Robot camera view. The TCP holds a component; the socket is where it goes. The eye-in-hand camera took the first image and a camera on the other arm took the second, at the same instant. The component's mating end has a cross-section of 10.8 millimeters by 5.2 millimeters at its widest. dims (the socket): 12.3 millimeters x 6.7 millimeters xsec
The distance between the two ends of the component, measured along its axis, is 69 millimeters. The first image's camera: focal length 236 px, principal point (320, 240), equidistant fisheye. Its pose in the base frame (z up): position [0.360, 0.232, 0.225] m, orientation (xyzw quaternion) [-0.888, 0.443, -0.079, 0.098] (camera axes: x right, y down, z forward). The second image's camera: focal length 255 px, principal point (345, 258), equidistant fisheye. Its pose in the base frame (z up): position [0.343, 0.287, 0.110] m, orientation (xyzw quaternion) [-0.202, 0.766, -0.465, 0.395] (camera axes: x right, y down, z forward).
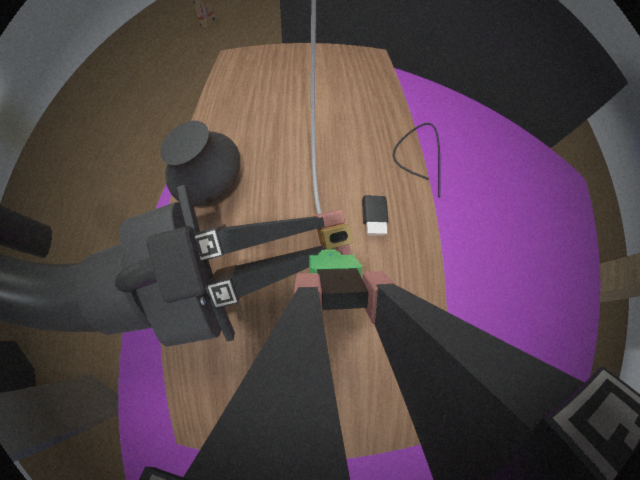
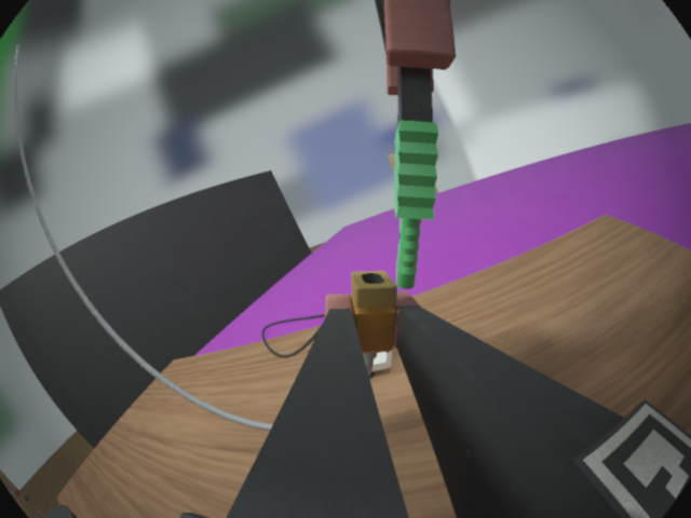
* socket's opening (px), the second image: (372, 278)
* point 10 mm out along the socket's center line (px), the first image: (343, 239)
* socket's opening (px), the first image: (338, 237)
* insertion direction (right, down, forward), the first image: [-0.20, -0.15, 0.97]
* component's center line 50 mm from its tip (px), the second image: (412, 102)
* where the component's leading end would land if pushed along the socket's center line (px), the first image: (328, 253)
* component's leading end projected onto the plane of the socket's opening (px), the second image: (404, 285)
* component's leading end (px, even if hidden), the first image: (328, 253)

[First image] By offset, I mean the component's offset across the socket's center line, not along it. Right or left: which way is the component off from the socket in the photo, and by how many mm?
Left, 6.8 mm

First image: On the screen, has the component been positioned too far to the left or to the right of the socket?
It has been positioned too far to the left.

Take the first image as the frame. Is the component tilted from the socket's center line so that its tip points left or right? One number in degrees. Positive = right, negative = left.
9

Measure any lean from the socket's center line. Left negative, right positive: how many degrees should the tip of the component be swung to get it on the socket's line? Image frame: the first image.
-9°

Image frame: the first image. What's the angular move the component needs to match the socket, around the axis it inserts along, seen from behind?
12 degrees counterclockwise

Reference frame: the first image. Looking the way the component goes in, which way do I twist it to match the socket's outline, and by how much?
Counterclockwise, 12°
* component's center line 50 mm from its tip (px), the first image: (338, 281)

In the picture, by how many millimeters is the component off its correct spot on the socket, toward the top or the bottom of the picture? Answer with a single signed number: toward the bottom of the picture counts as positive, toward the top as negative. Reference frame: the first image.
+10.0 mm

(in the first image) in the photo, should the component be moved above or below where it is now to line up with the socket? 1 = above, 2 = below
1
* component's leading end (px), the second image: (404, 281)
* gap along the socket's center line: 1.4 mm

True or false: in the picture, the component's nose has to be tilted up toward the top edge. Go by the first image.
False

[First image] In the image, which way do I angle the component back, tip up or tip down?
Tip down
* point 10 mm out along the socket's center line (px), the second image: (372, 247)

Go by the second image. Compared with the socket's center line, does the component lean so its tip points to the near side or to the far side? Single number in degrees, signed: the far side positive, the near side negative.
9
